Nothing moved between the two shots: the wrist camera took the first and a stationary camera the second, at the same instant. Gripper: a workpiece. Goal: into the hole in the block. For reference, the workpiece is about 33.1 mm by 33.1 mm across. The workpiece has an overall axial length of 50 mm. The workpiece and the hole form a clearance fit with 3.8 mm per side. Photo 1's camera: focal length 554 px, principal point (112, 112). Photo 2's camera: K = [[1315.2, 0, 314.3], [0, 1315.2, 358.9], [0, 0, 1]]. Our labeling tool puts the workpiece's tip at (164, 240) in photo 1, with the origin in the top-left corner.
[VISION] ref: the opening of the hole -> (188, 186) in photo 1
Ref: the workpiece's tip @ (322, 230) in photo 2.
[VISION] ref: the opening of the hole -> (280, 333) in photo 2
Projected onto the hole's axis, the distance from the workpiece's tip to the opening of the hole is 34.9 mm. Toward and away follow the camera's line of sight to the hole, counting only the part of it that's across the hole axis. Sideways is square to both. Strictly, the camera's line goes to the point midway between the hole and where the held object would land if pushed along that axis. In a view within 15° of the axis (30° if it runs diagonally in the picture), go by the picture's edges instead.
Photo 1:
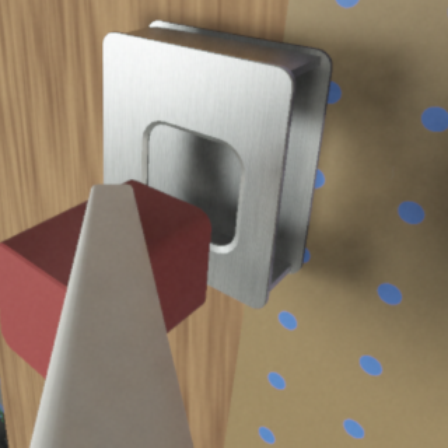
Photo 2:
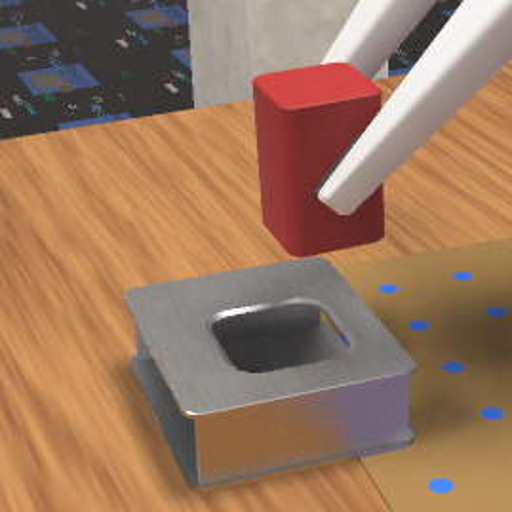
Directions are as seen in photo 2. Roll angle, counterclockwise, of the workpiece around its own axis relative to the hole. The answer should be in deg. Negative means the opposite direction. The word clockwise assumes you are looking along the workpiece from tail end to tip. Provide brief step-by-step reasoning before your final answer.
Across its tip, its midline runs from (276, 239) to (367, 220)
Matched to the hole, that would run from (276, 239) to (368, 221)
So it's rolled about 0°
=> 0
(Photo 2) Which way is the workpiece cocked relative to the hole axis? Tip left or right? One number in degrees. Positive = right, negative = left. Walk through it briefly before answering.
Tip at (322, 230)
30 mm back along its center line: (318, 143)
If it were straight, that would be at (321, 143)
The difference has a component of 3.1 px left
At about 3.17 px/mm, that's 3.1 / 3.17 = 1.0 mm
Its tail end leans asin(1.0 / 30) = 2° that way, so its tip points right
=> 2
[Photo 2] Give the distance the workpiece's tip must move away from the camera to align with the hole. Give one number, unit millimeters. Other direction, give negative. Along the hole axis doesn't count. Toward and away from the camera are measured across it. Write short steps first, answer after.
Photo 2: tip at (322, 230), hole at (280, 333)
Photo 1: tip at (164, 240), hole at (188, 186)
Let g be the gap along the axis, d the offset away from photo 2's camera, and s the offset to the right in photo 2
s ≈ 14.9 mm
In photo 2 it looks 33.4 mm out along the axis: 0.87 g + 0.49 d - 0.01 s = 33.4
In photo 1 it looks 14.7 mm out along the axis: 0.68 g - 0.65 d - 0.33 s = 14.7
Solving: g = 35.0 mm, d = 6.4 mm
=> -6.4
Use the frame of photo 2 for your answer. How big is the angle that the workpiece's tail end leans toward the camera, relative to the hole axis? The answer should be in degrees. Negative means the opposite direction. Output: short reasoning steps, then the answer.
If it were straight, the workpiece would be seen about 65° from end-on
It's seen about 65° from end-on
Its tail end leans 65 - 65 = 0°
=> 0
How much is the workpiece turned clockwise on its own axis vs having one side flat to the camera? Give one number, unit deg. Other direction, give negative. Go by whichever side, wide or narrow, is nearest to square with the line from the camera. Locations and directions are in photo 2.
-20
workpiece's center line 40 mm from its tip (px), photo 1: (65, 303)
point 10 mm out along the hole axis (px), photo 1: (171, 196)
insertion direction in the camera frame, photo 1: [0.68, -0.26, 0.69]
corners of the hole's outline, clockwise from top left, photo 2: (204, 317), (316, 297), (358, 351), (240, 374)
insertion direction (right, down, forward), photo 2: [0.01, 0.86, 0.51]
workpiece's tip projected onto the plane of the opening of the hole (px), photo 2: (323, 323)
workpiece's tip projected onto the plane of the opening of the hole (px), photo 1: (226, 198)
